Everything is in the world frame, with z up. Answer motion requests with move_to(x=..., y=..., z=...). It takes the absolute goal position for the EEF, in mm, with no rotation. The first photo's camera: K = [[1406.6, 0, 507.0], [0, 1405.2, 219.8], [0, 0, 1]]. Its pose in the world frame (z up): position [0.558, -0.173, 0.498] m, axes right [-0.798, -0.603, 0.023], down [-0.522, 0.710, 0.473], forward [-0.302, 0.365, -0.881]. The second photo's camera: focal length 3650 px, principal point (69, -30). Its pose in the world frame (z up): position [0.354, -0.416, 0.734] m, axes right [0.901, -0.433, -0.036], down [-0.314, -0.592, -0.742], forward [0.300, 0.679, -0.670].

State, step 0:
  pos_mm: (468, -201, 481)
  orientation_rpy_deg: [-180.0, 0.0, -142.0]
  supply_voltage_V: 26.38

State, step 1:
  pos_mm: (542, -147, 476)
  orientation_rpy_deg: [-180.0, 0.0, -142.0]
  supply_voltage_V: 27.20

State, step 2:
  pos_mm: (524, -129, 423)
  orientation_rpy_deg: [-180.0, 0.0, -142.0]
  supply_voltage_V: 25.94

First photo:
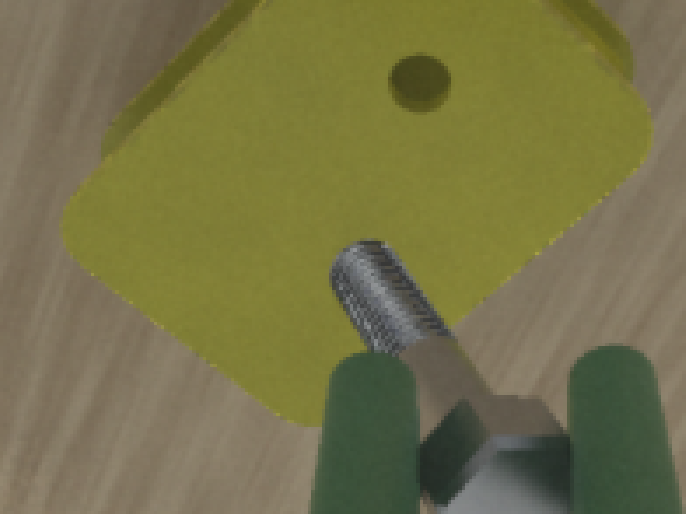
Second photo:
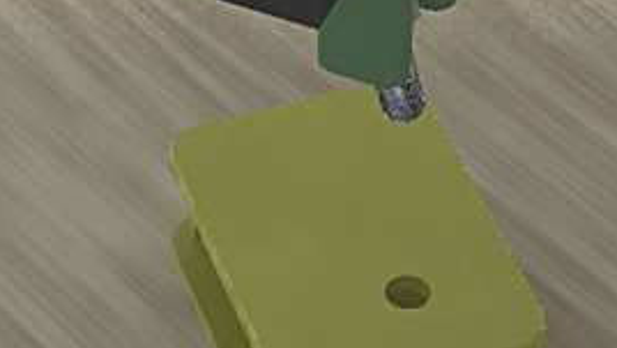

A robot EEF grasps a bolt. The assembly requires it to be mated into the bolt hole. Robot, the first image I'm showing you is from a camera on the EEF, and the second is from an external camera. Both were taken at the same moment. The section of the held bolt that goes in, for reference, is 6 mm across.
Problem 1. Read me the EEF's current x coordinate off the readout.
524 mm
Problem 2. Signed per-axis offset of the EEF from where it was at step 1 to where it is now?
(-18, 18, -53)
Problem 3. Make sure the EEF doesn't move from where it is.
move_to(x=524, y=-129, z=423)
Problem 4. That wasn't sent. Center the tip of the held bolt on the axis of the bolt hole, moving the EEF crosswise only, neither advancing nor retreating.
move_to(x=523, y=-134, z=423)
